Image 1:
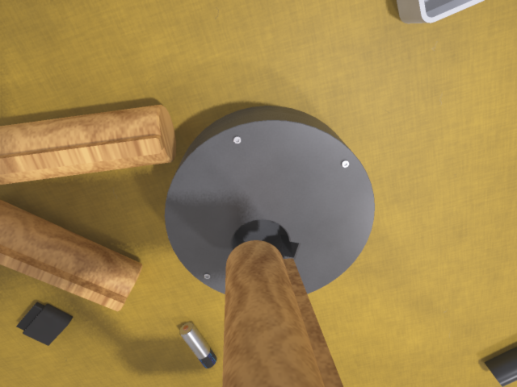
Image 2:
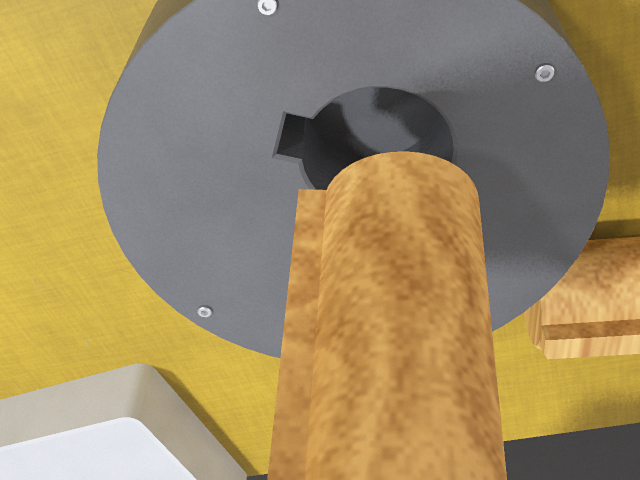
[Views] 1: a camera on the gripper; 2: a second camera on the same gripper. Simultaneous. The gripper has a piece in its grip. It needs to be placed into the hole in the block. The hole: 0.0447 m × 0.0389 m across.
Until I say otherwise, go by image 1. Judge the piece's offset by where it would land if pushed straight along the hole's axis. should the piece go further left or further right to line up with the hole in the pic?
further right

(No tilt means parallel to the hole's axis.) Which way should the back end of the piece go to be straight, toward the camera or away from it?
Away from the camera, by 10.4°.

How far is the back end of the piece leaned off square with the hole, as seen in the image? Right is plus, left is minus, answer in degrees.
2.8°

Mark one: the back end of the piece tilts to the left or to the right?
right

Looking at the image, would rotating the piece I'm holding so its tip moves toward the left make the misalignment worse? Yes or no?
Yes

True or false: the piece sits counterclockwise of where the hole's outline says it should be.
True.

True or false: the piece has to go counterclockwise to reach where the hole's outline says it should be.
False.

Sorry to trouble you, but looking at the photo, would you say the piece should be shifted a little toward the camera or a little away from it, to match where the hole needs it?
toward

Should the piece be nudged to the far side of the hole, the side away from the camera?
No

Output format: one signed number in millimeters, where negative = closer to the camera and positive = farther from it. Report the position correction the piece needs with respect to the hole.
-0.9
